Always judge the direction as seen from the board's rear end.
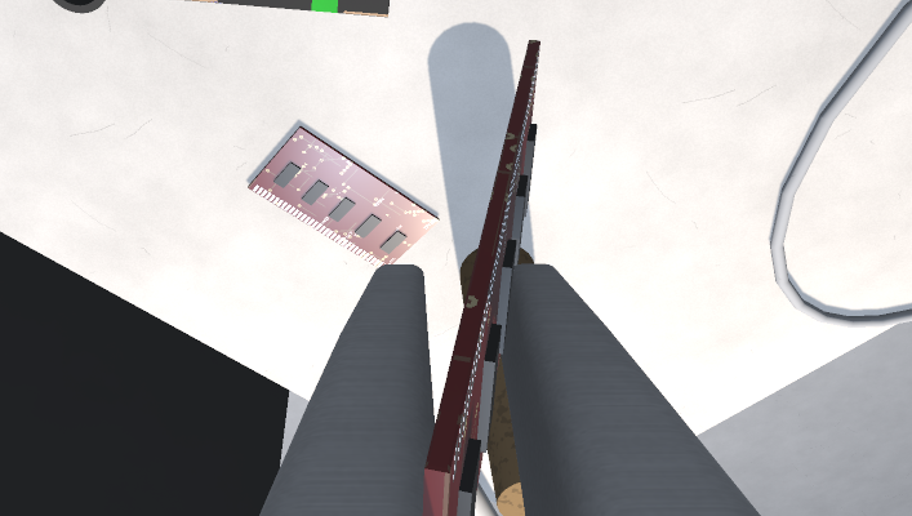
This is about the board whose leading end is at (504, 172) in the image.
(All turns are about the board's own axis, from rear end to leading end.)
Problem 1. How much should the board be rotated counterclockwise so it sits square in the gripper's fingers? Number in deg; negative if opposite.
-14

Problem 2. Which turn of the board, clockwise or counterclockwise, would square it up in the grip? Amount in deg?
Clockwise, 14°
